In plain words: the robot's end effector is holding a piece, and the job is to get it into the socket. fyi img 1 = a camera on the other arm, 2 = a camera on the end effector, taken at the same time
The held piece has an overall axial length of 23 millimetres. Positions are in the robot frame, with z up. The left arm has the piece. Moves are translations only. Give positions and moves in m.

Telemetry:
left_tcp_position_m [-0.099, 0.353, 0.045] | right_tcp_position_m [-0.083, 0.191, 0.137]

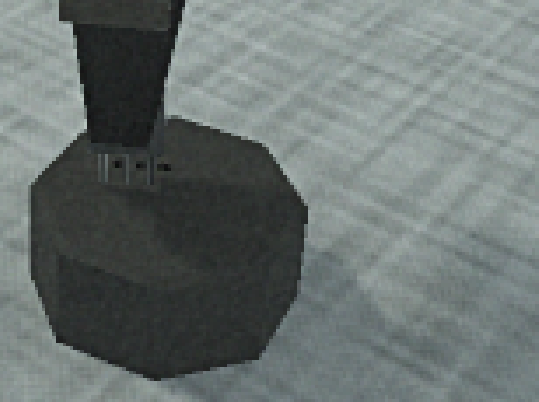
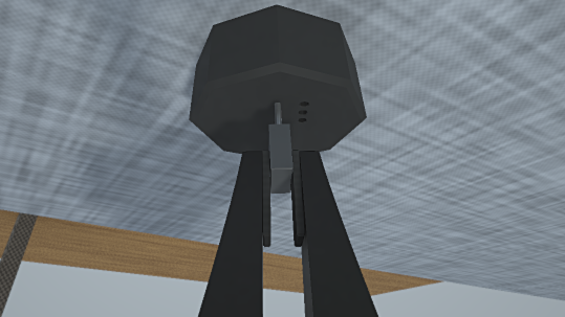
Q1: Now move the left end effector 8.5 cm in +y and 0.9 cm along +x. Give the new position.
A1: [-0.090, 0.438, 0.045]

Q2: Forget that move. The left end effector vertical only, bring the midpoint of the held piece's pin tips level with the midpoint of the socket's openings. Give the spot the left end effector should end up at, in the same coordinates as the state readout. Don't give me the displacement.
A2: [-0.099, 0.353, 0.043]
